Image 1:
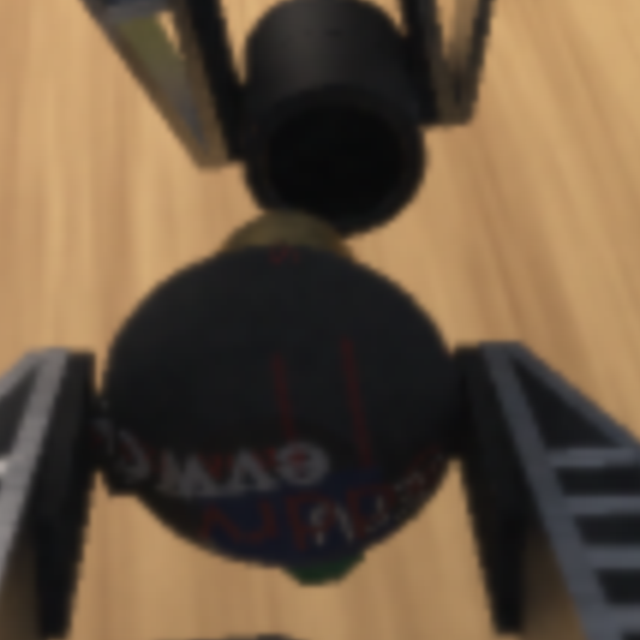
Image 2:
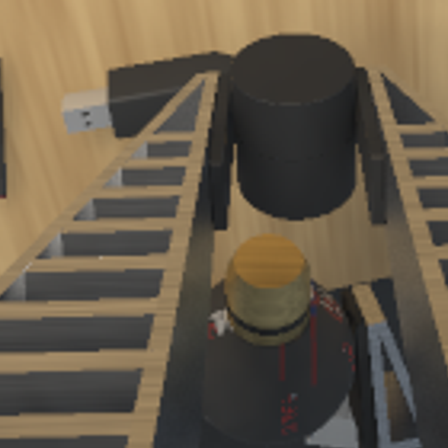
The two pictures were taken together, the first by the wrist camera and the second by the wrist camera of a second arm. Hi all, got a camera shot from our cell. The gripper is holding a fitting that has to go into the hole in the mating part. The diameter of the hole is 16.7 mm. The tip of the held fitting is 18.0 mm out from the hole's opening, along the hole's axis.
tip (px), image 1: [286, 260]
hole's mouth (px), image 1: [334, 165]
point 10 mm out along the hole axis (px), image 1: [339, 216]
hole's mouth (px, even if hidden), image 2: [297, 177]
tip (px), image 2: [268, 260]
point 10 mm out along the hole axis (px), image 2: [299, 220]
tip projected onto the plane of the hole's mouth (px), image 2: [264, 183]
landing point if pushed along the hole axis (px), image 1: [282, 166]
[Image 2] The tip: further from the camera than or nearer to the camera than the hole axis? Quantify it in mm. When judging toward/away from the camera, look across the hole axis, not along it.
1.1 mm nearer
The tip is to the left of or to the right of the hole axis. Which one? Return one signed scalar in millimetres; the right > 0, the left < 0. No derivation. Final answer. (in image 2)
-6.2
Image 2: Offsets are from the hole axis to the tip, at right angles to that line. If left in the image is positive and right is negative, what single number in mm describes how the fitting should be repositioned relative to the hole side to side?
-6.2 mm
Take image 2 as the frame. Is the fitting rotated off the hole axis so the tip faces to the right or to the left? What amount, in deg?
3 degrees right
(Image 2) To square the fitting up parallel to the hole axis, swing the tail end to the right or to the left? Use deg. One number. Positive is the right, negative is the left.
3
